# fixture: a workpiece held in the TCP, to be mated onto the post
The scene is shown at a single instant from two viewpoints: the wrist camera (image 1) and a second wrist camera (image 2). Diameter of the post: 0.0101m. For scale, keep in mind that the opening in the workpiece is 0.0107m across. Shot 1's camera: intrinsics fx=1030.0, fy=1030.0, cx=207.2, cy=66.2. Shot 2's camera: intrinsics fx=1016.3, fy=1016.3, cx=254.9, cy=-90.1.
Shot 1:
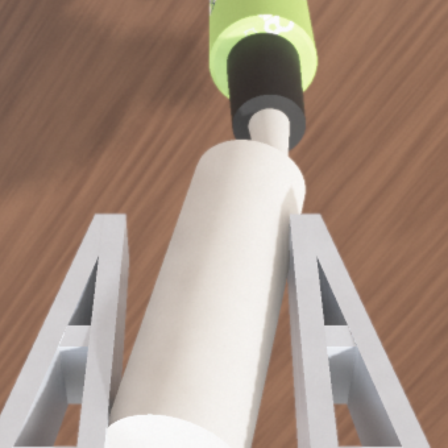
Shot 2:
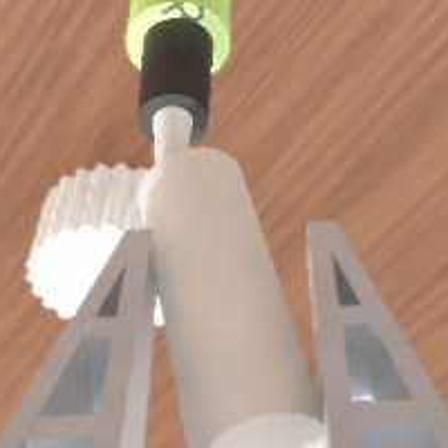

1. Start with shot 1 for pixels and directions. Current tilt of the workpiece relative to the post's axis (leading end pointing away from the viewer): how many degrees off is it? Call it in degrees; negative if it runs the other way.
-4.3
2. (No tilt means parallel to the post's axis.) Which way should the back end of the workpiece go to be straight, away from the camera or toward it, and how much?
Toward the camera, 4.3 degrees.
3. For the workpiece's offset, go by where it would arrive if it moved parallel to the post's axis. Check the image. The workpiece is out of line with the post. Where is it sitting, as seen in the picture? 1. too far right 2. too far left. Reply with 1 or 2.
2
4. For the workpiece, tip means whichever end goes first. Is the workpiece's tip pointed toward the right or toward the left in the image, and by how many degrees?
Toward the right, 12.9°
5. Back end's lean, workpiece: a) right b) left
b
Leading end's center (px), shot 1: [250, 181]
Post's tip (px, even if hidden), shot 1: [273, 174]
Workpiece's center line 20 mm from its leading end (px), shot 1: [212, 315]
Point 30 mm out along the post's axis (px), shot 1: [291, 371]
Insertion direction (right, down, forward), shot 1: [0.00, -0.50, 0.87]
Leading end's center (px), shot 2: [191, 188]
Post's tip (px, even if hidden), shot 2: [169, 179]
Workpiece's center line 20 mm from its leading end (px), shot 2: [226, 318]
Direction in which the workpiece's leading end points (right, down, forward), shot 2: [-0.23, -0.42, 0.88]
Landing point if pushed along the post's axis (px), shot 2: [191, 178]
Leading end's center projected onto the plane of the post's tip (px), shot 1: [249, 173]
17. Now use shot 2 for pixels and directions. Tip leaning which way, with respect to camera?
Away from the camera.
